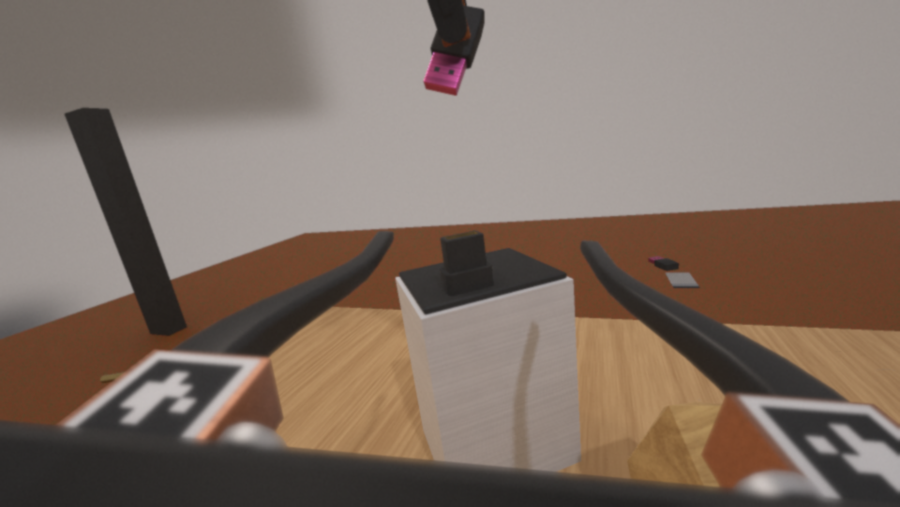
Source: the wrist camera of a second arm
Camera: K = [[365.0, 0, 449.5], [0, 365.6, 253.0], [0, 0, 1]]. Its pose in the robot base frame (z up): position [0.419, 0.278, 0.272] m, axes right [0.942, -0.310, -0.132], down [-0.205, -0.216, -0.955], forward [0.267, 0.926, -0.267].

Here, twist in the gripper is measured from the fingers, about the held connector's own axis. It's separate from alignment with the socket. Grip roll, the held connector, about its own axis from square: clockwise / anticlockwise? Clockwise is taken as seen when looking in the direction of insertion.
Clockwise
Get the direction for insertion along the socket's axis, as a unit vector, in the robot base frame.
[0.00, 0.00, -1.00]
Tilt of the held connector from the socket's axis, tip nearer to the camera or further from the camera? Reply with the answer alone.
Nearer
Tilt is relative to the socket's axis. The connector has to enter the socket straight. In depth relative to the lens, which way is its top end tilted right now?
Away from the lens
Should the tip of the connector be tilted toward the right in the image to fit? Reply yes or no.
yes
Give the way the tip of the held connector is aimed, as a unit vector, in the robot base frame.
[-0.52, -0.23, -0.83]
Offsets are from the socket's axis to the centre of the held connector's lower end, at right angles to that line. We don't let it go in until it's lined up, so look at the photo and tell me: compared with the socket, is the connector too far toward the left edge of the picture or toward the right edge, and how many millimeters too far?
Toward the left edge, 1.0 mm
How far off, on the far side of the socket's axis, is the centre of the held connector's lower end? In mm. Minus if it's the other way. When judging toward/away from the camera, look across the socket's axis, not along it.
+1.5
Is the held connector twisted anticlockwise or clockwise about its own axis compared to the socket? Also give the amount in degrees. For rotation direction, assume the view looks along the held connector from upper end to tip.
Clockwise, 28°
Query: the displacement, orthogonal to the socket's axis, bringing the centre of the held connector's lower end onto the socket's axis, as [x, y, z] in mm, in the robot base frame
[0.5, -1.7, 0.0]
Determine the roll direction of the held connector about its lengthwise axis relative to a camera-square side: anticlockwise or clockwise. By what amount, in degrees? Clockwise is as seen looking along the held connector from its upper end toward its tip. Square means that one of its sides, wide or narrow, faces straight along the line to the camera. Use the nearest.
Clockwise, 20°
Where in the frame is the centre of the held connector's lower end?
(440, 89)
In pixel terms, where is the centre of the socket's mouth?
(461, 235)
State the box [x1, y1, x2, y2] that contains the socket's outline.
[444, 231, 478, 239]
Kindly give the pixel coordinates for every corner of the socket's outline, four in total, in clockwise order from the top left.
(444, 237), (474, 231), (478, 233), (448, 239)
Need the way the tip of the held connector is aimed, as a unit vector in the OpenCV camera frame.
[-0.31, 0.94, -0.13]
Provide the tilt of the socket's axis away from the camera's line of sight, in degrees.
77°
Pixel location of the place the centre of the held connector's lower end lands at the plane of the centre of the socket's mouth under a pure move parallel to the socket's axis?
(458, 234)
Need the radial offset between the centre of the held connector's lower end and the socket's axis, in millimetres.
1.8 mm
